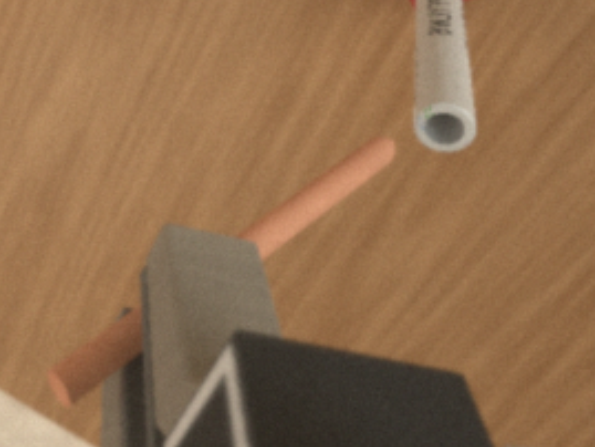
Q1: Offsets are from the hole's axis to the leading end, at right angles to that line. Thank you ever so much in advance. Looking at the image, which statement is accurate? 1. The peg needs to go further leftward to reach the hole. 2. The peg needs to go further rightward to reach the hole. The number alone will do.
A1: 2

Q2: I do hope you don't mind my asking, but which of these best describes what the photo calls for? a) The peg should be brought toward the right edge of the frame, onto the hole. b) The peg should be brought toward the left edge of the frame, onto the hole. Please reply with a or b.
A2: a

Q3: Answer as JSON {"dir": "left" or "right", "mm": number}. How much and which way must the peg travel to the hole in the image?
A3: {"dir": "right", "mm": 8.1}

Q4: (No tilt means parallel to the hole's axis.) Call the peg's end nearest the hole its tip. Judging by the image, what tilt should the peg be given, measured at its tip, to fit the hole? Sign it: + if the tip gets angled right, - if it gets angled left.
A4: -31°

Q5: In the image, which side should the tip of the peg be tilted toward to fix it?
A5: Left

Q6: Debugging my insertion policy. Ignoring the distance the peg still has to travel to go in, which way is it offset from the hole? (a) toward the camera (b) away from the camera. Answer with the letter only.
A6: b
